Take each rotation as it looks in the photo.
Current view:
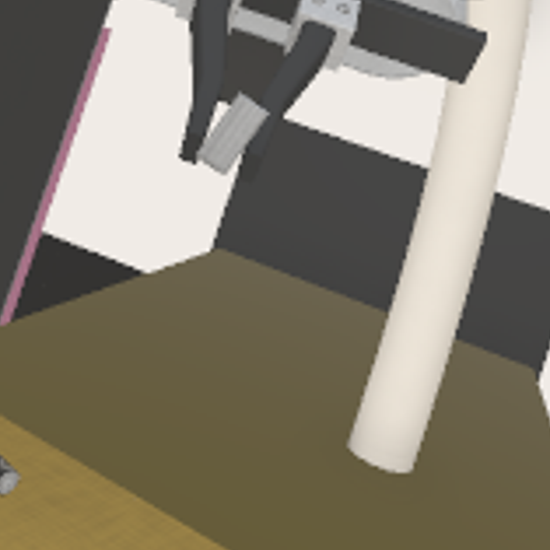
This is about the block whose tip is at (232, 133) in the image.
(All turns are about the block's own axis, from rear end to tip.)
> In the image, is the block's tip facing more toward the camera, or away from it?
toward
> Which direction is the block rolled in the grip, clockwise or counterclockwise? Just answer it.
clockwise
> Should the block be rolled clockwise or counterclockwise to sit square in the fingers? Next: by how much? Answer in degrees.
16.3° counterclockwise
